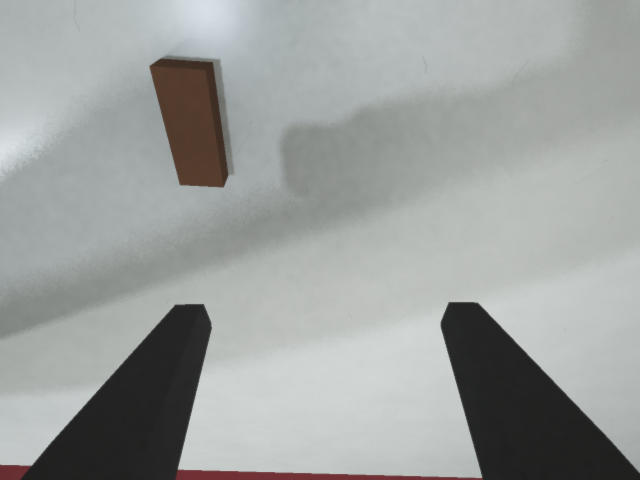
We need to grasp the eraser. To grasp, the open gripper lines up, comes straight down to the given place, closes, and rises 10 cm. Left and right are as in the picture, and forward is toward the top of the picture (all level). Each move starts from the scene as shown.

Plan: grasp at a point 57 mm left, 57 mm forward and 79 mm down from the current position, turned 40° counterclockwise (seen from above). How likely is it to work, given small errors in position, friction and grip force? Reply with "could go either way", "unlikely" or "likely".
unlikely

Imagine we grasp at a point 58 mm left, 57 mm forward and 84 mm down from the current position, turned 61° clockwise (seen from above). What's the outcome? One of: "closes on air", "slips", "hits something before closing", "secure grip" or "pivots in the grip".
slips

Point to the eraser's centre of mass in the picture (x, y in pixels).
(194, 129)

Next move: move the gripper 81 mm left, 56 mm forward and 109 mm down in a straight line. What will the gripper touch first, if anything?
The table

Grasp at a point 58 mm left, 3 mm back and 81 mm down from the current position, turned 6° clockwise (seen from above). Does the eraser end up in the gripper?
Yes.

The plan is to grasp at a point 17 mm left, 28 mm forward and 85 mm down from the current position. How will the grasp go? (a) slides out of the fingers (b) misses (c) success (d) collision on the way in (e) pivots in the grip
d
